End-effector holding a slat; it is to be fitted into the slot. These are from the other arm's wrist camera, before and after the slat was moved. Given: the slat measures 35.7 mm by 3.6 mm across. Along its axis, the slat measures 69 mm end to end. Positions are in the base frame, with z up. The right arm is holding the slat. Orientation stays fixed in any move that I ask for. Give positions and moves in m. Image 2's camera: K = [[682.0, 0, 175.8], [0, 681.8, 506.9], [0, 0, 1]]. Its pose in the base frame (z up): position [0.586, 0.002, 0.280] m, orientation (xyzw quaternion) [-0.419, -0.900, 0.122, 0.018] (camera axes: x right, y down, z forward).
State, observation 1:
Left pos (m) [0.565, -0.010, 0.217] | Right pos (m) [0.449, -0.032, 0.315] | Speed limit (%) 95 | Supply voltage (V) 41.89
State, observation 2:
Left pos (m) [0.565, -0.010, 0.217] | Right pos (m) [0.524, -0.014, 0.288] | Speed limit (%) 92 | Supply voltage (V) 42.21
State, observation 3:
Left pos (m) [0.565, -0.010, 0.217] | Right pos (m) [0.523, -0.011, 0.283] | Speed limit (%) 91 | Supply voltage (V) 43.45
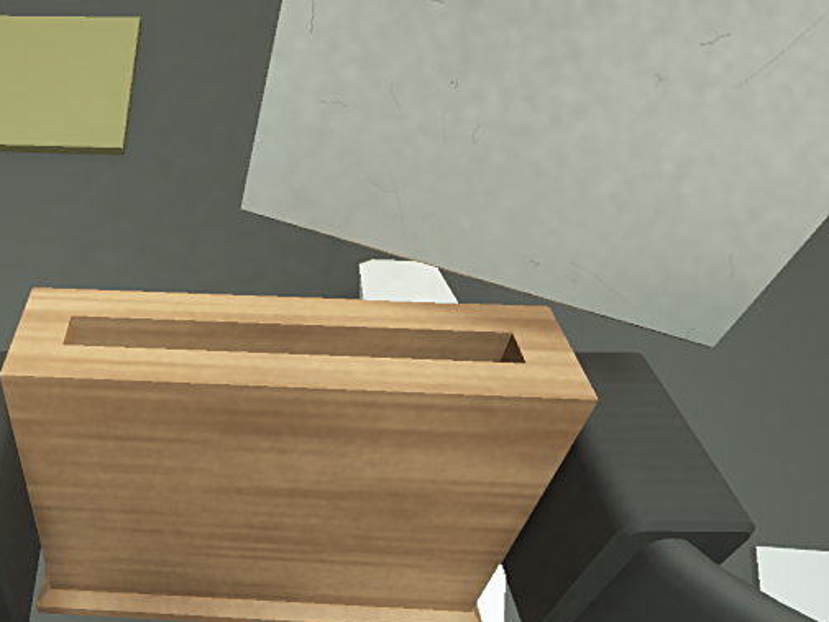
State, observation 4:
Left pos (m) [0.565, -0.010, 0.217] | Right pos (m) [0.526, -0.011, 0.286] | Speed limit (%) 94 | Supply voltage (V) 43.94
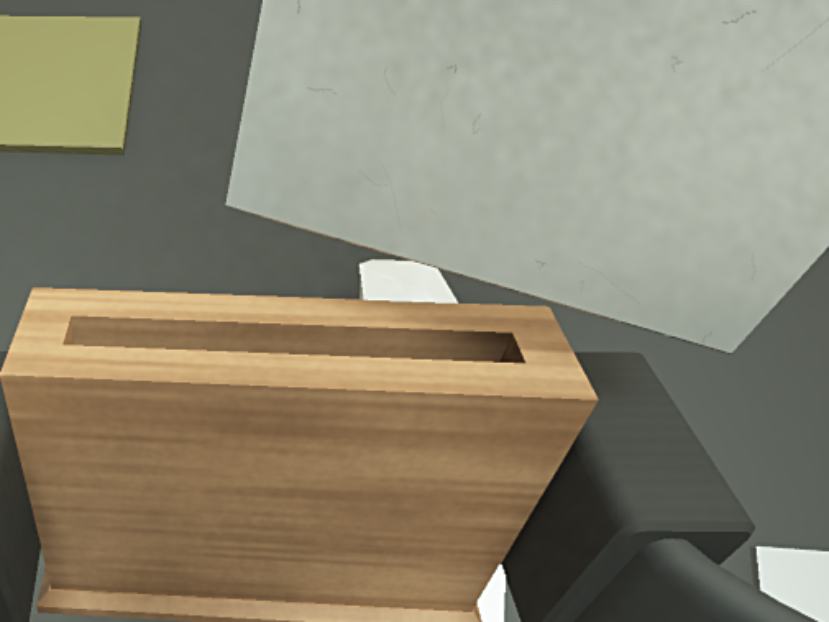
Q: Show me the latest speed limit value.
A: 94%

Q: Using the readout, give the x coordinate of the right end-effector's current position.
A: 0.526
